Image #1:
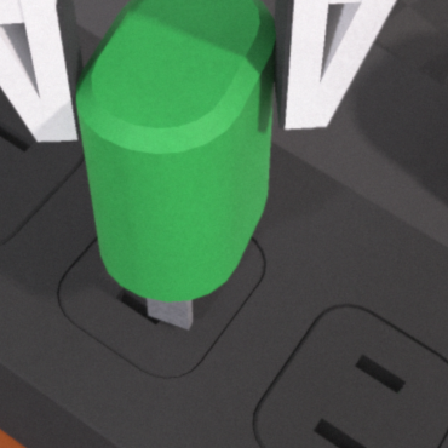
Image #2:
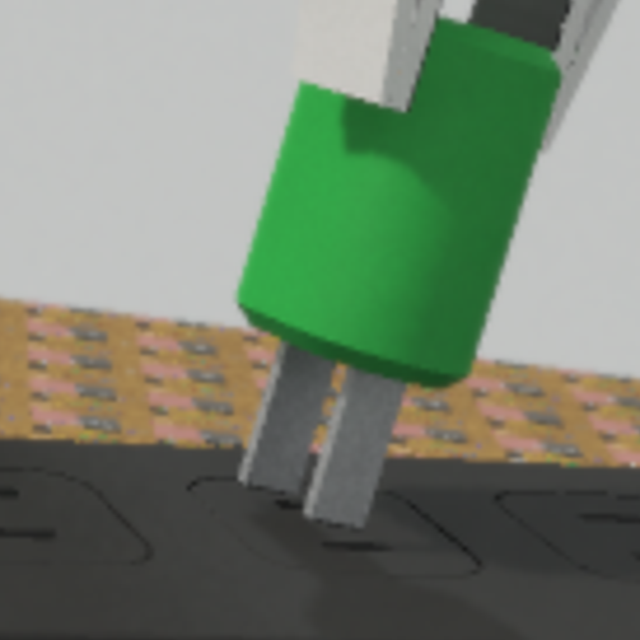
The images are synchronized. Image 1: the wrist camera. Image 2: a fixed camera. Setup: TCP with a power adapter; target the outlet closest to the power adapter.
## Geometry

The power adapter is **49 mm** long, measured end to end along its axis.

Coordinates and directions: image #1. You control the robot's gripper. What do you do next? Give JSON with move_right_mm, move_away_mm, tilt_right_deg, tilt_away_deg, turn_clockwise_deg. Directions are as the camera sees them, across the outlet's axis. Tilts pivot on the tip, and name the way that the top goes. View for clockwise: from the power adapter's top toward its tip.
{"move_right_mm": -3.7, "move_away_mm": 1.2, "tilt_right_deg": 12, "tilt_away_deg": 1, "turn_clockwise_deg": 10}

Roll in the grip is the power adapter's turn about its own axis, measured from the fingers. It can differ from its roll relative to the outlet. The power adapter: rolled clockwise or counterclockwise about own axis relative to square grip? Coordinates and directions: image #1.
Clockwise

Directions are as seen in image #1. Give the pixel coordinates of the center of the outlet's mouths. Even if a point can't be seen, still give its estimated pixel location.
(163, 276)

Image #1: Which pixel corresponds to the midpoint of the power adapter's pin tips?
(187, 285)

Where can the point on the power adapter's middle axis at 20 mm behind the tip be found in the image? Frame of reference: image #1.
(183, 204)

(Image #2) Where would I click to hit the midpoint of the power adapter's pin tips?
(298, 507)

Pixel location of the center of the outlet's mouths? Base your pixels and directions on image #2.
(332, 525)

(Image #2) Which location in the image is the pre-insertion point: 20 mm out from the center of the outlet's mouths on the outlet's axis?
(364, 329)

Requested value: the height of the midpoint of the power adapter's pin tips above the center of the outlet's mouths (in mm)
2

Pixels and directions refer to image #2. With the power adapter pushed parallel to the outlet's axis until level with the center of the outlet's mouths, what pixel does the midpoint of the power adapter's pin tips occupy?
(295, 524)

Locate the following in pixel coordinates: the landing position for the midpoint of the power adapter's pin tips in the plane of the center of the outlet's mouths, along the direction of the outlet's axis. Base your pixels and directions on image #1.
(185, 291)

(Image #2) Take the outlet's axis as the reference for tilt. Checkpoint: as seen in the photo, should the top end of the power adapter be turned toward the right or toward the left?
left

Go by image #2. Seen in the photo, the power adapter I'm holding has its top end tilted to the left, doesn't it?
No
